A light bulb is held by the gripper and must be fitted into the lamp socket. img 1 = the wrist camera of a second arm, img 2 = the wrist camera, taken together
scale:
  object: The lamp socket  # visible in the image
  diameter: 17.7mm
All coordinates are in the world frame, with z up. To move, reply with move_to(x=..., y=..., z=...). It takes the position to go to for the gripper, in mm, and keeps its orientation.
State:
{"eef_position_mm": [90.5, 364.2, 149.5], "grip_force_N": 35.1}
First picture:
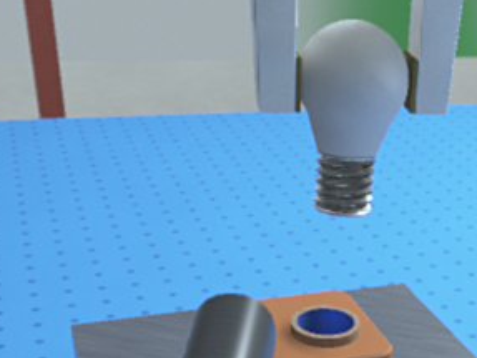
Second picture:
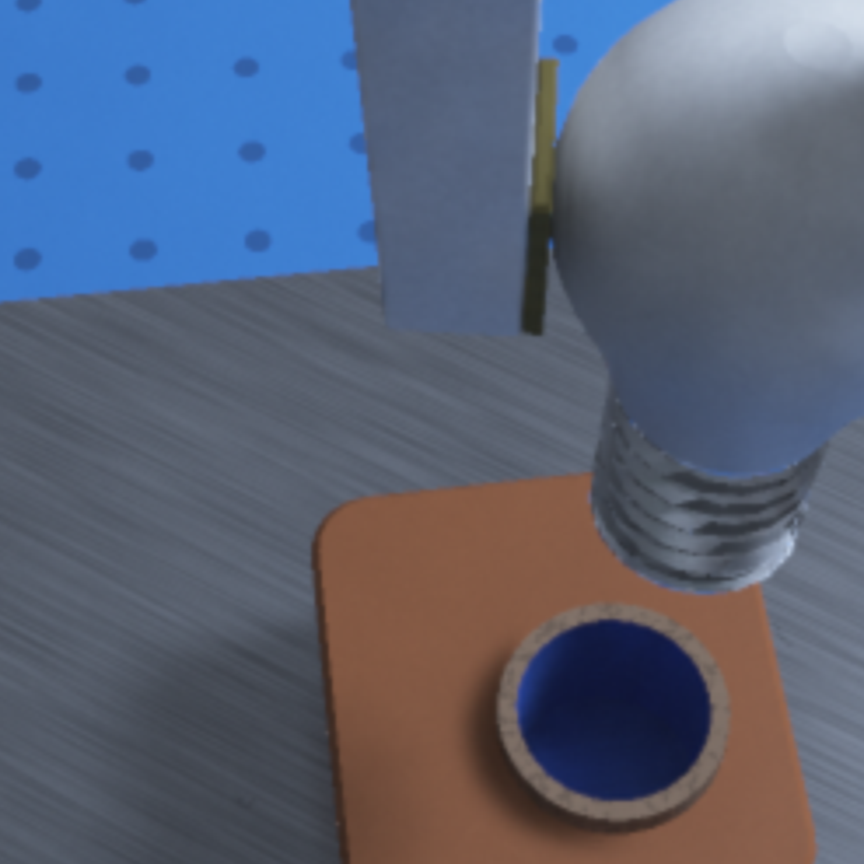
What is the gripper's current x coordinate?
90.5
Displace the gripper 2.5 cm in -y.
move_to(x=90.5, y=339.2, z=149.5)
